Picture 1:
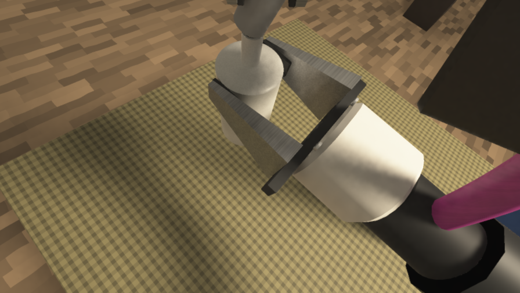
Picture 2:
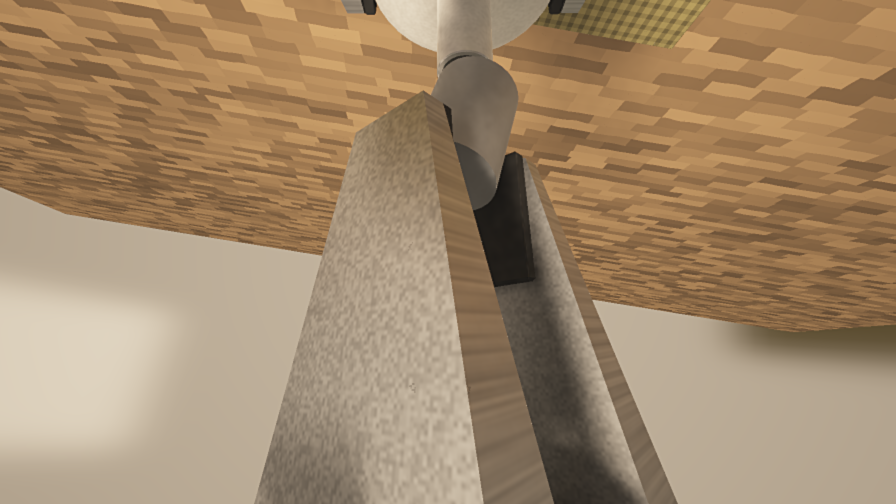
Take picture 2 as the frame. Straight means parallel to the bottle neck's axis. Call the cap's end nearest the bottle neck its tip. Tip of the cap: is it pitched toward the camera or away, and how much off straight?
Away, 16.7°
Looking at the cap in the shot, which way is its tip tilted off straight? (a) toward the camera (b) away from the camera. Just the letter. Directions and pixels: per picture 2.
b
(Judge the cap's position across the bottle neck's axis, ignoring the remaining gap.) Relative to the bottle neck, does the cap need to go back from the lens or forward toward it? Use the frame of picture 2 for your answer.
Forward toward the lens, 0.9 mm.
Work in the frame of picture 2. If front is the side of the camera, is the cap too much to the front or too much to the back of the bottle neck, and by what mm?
Too much to the back, 0.9 mm.
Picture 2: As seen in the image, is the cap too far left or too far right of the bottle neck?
Too far right
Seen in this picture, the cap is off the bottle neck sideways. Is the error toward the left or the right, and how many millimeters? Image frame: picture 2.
Toward the right, 2.1 mm
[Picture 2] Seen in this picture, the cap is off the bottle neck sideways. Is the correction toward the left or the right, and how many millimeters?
Toward the left, 2.1 mm
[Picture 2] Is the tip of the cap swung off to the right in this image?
Yes.
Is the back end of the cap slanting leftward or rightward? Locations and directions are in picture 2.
It slants leftward.
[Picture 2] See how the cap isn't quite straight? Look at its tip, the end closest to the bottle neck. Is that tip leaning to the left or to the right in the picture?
Right
